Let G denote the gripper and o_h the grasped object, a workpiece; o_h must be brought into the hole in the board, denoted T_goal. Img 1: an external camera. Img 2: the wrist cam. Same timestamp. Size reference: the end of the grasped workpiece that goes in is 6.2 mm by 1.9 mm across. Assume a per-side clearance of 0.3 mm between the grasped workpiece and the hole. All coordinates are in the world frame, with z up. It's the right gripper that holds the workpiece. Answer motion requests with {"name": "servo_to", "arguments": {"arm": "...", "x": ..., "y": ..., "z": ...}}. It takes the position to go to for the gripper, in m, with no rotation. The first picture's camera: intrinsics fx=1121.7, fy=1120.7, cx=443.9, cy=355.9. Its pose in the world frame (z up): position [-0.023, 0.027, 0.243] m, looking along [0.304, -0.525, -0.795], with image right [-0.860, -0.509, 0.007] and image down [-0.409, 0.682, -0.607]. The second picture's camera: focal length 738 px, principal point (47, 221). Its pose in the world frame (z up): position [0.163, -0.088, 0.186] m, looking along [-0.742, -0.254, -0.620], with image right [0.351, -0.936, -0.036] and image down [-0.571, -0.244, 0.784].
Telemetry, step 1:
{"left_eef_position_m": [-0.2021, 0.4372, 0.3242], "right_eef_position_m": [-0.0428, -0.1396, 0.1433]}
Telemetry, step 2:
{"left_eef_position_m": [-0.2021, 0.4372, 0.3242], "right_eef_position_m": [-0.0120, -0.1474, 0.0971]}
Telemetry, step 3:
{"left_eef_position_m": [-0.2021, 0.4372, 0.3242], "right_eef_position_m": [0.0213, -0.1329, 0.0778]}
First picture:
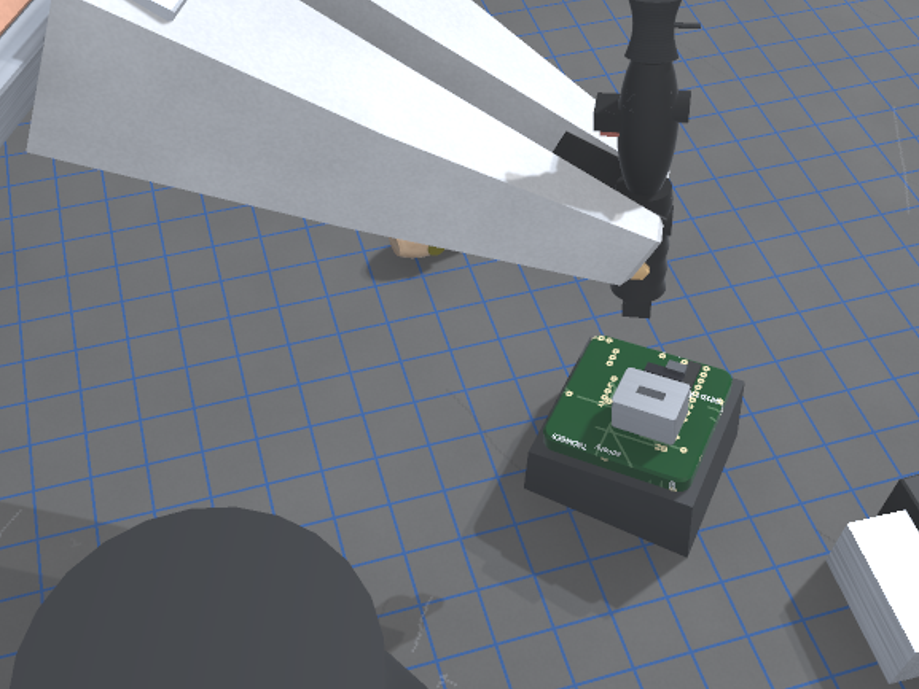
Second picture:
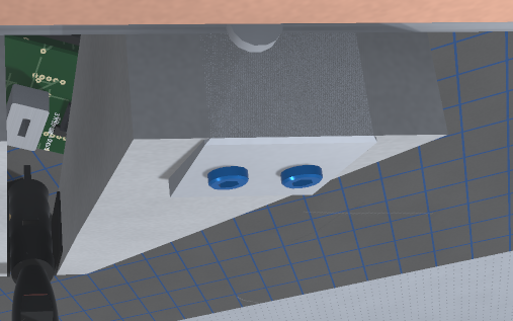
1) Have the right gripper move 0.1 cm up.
{"name": "servo_to", "arguments": {"arm": "right", "x": 0.0213, "y": -0.1329, "z": 0.0788}}

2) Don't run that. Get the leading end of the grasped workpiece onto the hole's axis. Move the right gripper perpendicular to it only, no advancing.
{"name": "servo_to", "arguments": {"arm": "right", "x": 0.0170, "y": -0.1330, "z": 0.0784}}
